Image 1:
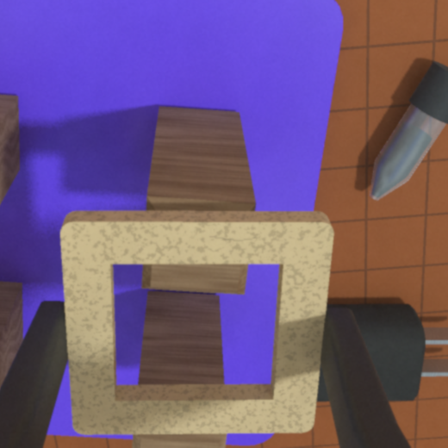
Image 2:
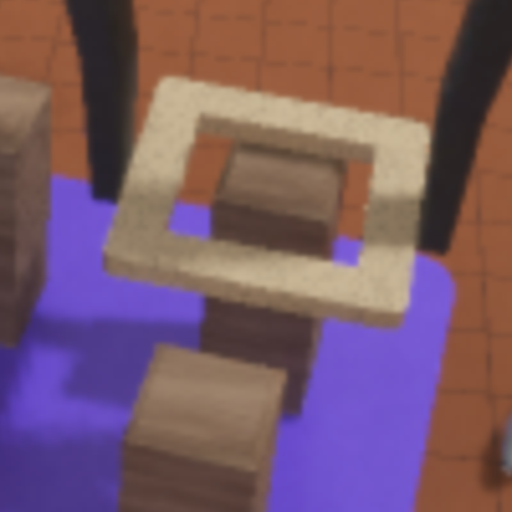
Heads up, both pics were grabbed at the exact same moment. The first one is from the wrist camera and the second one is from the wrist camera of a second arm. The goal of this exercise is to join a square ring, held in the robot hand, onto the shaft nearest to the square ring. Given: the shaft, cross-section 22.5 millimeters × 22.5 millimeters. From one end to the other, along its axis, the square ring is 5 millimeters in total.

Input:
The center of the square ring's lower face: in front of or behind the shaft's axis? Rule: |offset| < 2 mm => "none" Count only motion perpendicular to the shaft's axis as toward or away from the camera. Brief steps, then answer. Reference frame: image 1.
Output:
Image 1: leading end at (195, 320), shaft at (197, 252)
Image 2: leading end at (271, 206), shaft at (283, 164)
Let g be the gap along the axis, d the offset away from image 1's camera, and s the offset to the right in image 1
s ≈ -0.5 mm
In image 1 it looks 14.4 mm out along the axis: 0.53 g + 0.85 d = 14.4
In image 2 it looks -7.8 mm out along the axis: 0.76 g - 0.65 d - 0.03 s = -7.8
Solving: g = 2.7 mm, d = 15.2 mm
Answer: behind
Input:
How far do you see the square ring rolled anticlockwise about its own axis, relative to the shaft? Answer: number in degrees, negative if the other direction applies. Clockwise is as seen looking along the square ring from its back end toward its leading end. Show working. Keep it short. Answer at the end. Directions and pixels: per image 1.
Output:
Across its leading end, its midline runs from (70, 321) to (318, 320)
Matched to the shaft, that would run from (70, 314) to (317, 326)
So it's rolled about 4° anticlockwise
Answer: 4
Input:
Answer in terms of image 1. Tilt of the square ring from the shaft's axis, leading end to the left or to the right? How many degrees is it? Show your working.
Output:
Leading end at (195, 320)
10 mm back along its center line: (196, 352)
If it were straight, that would be at (195, 352)
The difference has a component of 1.2 px to the right
At about 5.01 px/mm, that's 1.2 / 5.01 = 0.2 mm
Its back end leans asin(0.2 / 10) = 1° that way, so its leading end points to the left
Answer: 1° left
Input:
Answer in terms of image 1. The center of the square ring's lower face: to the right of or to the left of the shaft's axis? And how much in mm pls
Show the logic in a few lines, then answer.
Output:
Leading end at (195, 320), shaft at (197, 252)
Gap along the axis ≈ 2.7 mm
Pushed straight on, it lands at (195, 312)
Its miss has a component of 2.5 px to the left
Scale that way ≈ 4.7 px/mm
Offset = 2.5 / 4.7 = 0.5 mm
Answer: 0.5 mm left
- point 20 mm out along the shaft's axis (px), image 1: (197, 312)
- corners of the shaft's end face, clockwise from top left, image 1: (155, 210), (246, 216), (237, 292), (150, 286)
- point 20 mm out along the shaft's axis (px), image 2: (293, 82)
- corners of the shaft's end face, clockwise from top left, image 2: (247, 125), (339, 144), (321, 205), (225, 185)
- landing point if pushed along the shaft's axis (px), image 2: (270, 216)
